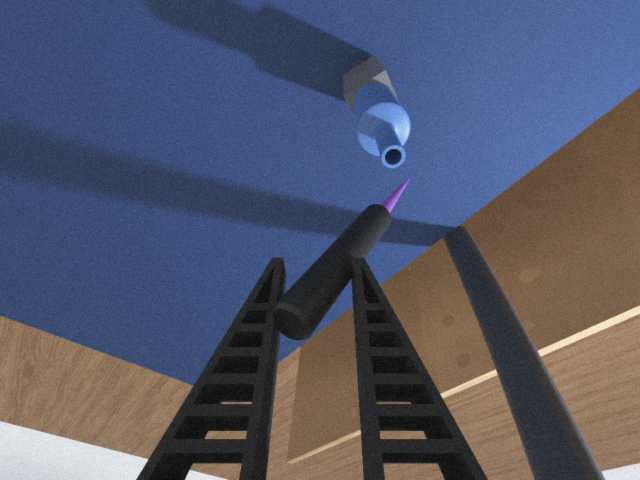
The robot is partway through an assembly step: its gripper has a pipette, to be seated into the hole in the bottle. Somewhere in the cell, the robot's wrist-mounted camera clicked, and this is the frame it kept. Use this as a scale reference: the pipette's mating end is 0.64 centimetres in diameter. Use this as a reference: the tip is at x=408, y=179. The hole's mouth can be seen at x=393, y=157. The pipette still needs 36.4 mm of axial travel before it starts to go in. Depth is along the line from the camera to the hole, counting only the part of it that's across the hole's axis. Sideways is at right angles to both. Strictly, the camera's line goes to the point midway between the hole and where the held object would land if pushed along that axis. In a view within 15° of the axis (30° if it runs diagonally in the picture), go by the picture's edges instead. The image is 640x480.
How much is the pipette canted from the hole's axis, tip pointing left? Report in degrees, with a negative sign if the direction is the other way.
-19
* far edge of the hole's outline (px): x=396, y=164
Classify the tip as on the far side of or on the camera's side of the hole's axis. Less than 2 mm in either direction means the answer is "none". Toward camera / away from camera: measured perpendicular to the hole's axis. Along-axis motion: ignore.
none
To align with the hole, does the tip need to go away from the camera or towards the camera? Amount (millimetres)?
1.5 mm away
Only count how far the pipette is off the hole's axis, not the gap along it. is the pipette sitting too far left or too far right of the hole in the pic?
too far right
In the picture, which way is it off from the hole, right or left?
right
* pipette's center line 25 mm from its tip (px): x=394, y=196
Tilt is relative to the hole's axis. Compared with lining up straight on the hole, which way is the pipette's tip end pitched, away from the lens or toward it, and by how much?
Away from the lens, 17°
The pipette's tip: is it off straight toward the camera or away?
Away, by 17°.
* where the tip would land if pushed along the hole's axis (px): x=397, y=152
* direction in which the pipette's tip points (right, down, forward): [0.46, -0.45, 0.77]
